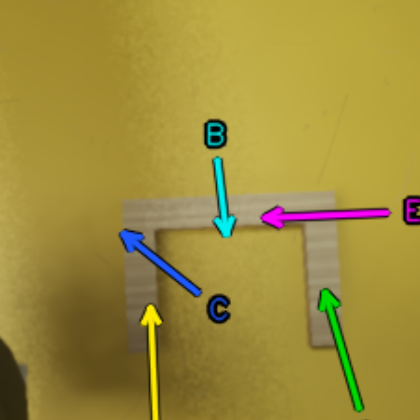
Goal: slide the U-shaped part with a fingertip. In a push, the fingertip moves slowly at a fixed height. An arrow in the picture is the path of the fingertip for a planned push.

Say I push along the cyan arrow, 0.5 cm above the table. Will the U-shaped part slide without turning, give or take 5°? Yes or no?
Yes
